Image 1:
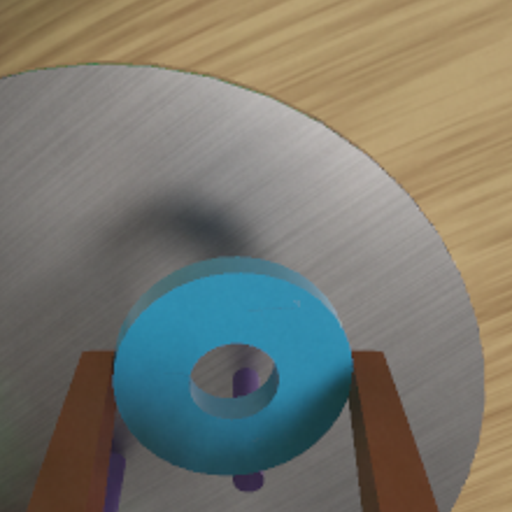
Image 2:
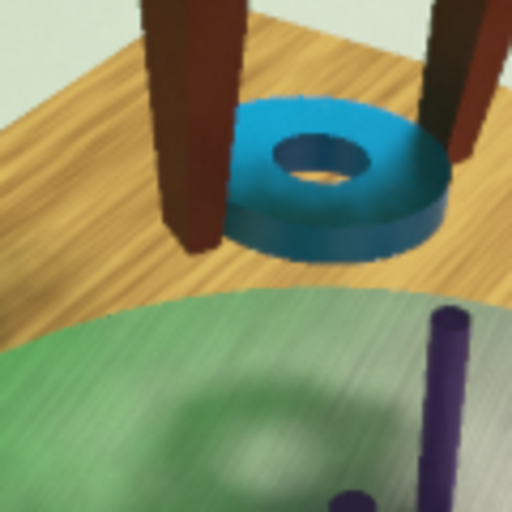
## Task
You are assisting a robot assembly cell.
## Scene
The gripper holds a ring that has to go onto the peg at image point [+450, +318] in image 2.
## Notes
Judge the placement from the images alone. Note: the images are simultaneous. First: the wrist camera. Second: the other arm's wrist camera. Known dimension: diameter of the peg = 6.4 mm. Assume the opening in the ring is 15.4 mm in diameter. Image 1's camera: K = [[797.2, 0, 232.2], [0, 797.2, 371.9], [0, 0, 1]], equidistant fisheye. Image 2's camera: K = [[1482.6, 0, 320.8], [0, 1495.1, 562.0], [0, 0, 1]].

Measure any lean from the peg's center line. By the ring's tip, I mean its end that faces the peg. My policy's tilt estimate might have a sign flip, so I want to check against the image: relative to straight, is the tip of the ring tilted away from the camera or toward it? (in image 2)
The tip is tilted toward the camera.

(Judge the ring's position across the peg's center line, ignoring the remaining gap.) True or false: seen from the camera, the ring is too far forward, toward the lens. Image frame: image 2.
False

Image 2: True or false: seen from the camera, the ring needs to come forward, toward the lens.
True

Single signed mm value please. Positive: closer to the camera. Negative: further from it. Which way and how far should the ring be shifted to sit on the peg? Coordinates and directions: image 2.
23.6

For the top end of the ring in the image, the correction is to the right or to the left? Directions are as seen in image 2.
left

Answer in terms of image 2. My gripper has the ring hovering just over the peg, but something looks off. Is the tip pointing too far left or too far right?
Too far left.

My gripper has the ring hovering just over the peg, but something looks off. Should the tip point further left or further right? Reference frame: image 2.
Further right.

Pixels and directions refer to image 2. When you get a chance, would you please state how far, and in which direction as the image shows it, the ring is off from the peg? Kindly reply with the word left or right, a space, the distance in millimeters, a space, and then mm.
left 21.2 mm

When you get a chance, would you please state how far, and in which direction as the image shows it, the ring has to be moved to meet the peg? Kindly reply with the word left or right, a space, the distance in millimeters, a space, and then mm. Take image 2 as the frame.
right 21.2 mm
